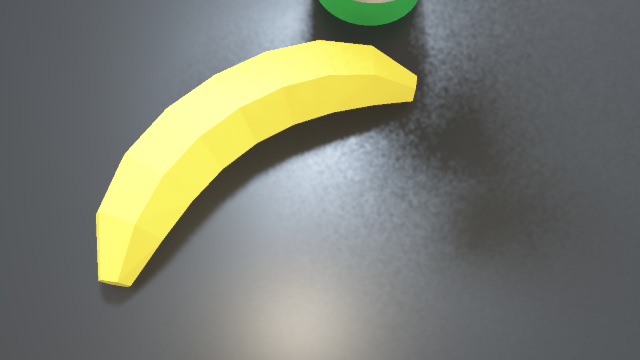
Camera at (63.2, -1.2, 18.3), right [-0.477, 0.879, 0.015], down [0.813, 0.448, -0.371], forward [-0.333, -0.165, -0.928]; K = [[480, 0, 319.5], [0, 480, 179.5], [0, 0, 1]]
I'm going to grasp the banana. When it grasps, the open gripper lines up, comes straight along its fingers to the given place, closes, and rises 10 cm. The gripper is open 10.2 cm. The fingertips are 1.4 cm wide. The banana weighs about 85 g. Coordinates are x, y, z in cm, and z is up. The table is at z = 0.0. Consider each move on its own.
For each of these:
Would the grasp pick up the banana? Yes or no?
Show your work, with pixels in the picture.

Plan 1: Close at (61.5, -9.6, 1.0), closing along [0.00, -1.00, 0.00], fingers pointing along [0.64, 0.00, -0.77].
Open fingertips: (31, 153) and (253, 279)
Their height above the table: 1.0 cm
Way in: clear.
The fingers overlap it by 3.1 cm from their tips.
Width at the pads: 3.2 cm
Once gripped, the pads press on it about 10° from head-on.
Weight: about 85 g
Center of mass: (242, 125)
The pads can hold that.
Answer: Yes

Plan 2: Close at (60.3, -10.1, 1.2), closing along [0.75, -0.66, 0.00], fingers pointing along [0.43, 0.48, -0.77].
Open fingertips: (7, 221) and (271, 138)
Their height above the table: 1.2 cm
Way in: a finger hits the banana at (249, 65).
Answer: No
